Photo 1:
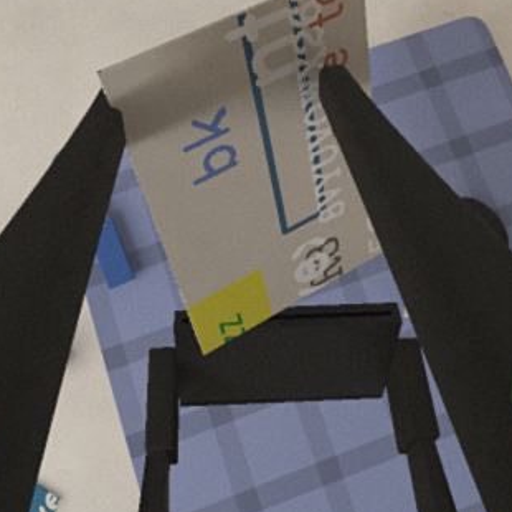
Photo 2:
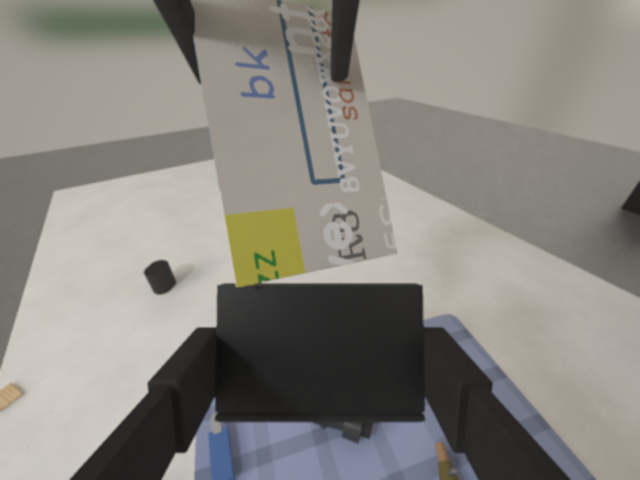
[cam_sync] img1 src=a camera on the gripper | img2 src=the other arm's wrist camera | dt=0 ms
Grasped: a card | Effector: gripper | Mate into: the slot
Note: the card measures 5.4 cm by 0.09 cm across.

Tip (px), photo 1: x=296, y=300
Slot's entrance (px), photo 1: x=287, y=316
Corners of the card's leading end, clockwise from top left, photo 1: x=207, y=349, x=376, y=252, x=378, y=254, x=209, y=352
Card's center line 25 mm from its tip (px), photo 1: x=283, y=236
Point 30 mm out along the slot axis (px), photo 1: x=294, y=238
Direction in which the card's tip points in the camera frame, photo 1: [0.18, 0.78, 0.59]
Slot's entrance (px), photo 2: x=320, y=284
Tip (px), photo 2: x=327, y=268
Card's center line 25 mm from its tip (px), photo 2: x=312, y=188
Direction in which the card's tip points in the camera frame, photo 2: [0.18, 0.98, -0.05]
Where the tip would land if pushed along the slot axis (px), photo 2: x=327, y=283
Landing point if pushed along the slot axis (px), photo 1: x=295, y=311

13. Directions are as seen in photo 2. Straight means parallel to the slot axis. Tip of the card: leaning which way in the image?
Right

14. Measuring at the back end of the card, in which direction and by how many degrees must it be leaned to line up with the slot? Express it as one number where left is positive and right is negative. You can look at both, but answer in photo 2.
-11°

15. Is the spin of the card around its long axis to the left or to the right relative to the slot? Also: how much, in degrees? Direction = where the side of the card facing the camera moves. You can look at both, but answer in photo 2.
25° right

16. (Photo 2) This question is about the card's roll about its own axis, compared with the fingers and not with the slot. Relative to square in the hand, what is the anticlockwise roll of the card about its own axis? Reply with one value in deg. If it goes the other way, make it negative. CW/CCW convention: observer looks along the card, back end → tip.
25

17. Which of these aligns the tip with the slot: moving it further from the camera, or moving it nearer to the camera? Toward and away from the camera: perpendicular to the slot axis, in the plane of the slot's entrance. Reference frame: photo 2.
Nearer

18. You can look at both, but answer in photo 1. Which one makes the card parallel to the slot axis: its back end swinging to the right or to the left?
Right

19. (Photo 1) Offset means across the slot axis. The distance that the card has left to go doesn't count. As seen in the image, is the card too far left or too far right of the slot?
Too far right
